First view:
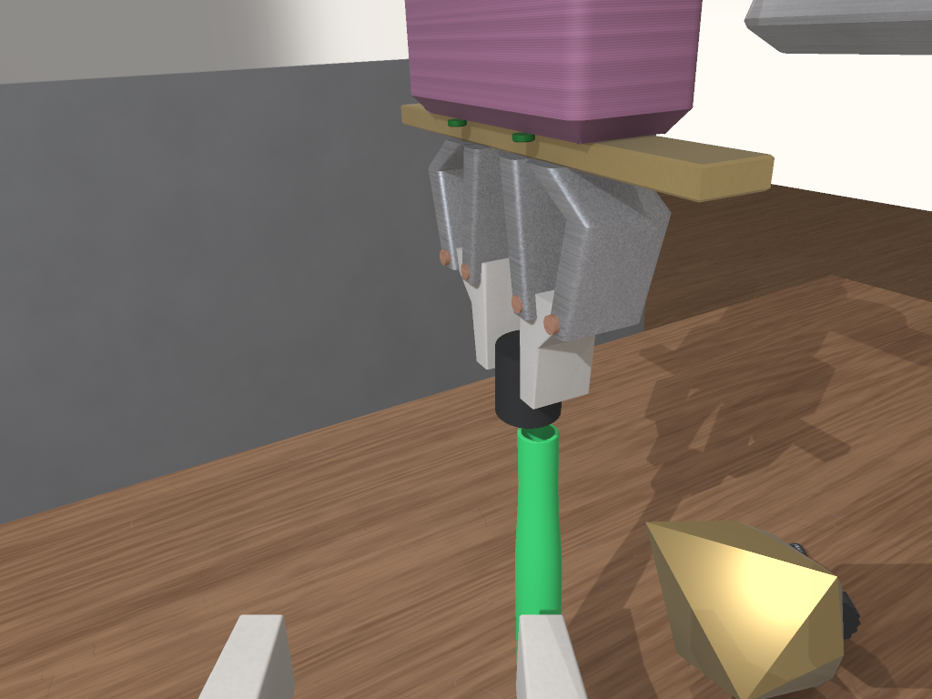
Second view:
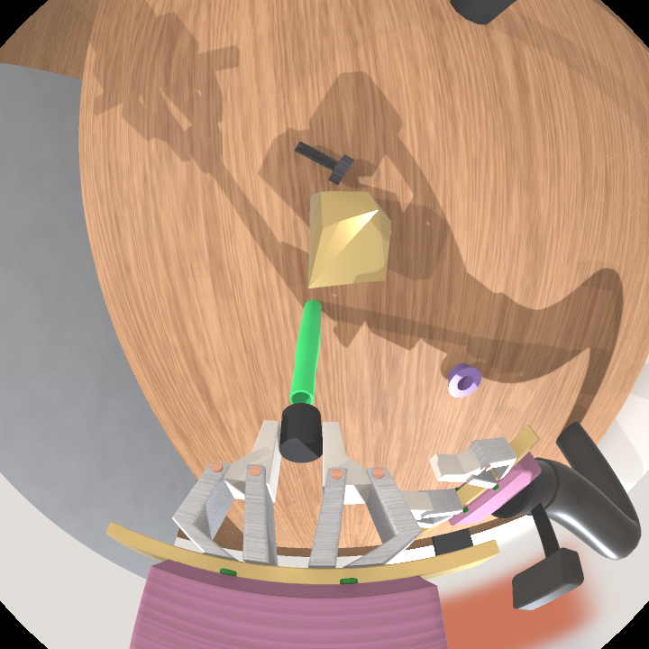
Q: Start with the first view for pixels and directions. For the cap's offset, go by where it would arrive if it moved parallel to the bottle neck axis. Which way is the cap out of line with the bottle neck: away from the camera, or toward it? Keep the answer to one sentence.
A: It is out of line toward the camera.
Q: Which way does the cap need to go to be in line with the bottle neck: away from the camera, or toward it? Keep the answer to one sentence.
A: It needs to go away from the camera.
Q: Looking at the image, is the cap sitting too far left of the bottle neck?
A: Yes
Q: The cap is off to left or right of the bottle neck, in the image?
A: Left
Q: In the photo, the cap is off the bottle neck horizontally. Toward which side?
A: The left side
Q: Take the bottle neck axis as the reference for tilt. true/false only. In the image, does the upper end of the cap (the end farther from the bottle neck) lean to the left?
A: false
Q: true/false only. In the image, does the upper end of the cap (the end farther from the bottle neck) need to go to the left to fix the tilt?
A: true
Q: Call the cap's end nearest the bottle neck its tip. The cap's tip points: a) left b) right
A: a
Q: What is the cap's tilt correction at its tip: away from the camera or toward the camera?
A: The tip needs 4° toward the camera.
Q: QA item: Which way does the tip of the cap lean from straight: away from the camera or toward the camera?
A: The tip leans 4° away from the camera.
